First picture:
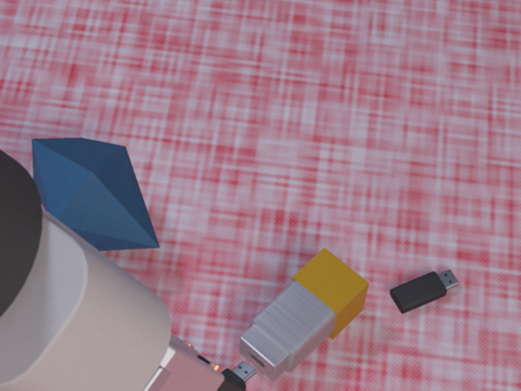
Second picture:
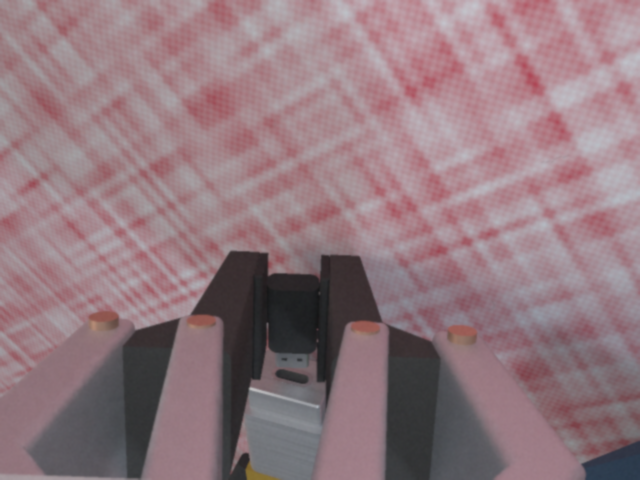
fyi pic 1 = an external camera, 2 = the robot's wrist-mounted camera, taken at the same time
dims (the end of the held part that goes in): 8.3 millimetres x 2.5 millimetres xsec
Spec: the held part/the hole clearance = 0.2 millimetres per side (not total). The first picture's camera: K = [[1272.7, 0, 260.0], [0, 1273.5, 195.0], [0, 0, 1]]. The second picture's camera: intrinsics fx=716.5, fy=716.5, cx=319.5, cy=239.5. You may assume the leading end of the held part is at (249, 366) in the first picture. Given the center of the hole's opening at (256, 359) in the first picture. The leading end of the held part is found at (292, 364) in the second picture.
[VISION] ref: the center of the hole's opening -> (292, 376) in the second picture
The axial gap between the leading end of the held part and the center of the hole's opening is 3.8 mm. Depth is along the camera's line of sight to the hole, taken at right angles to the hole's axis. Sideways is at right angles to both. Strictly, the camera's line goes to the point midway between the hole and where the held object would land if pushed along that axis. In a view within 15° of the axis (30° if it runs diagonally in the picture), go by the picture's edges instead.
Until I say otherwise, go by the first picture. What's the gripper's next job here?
Swing the held part's rear end 4 degrees down in the image, pivoting on its tip. Turn it 18 degrees clockwise, as seen from its rear end. Move the held part 0.0006 m towards the camera. Then slide it straight in.
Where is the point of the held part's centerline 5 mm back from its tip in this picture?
(240, 374)
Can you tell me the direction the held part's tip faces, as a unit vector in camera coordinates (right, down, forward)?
[0.73, -0.55, 0.41]
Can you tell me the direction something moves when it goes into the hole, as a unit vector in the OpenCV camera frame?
[0.68, -0.59, 0.43]
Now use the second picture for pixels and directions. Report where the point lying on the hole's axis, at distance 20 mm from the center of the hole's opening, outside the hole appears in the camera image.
(287, 320)
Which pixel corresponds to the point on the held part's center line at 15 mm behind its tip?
(292, 322)
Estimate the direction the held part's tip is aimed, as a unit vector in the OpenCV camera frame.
[-0.03, 0.75, 0.66]
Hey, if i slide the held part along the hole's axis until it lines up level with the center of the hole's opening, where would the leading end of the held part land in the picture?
(293, 374)
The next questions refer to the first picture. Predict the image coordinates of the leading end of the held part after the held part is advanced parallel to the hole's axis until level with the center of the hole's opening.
(256, 360)
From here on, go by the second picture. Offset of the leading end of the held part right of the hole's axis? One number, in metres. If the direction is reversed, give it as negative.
0.0003
